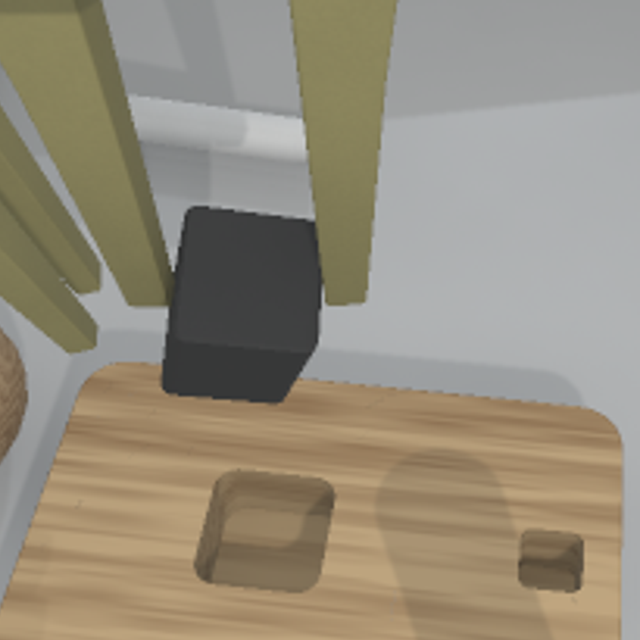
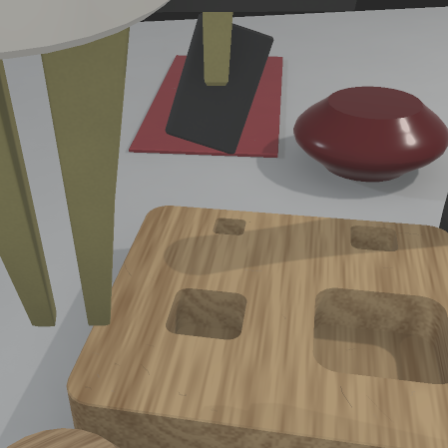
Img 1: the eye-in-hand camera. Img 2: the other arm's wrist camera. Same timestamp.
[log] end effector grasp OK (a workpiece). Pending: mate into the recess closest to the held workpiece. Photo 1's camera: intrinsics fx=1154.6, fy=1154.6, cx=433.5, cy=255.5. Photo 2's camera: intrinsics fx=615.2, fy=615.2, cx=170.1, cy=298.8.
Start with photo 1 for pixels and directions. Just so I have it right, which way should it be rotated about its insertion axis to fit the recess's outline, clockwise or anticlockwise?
Clockwise

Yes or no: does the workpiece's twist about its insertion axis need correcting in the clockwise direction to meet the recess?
Yes

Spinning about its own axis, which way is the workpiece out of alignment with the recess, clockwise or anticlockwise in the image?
It's out anticlockwise.

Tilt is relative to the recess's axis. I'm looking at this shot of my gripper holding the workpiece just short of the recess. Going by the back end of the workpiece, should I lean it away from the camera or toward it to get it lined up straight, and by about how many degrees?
Away from the camera, 21°

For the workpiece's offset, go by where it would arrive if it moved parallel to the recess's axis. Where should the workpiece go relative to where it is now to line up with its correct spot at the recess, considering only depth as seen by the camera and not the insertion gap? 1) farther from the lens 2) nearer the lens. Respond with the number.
2

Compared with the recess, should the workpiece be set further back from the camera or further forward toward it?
Further forward

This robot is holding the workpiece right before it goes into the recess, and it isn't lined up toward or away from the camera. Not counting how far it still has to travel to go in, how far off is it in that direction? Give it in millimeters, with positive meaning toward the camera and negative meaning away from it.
-2.4 mm

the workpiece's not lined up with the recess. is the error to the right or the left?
to the right

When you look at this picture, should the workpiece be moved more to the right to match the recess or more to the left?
left

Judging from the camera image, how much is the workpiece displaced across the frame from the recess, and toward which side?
1.2 mm toward the right

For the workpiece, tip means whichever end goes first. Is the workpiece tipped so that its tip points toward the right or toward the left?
Its tip points toward the left.

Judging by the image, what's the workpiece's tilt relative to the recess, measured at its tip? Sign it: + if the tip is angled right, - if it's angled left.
-9°
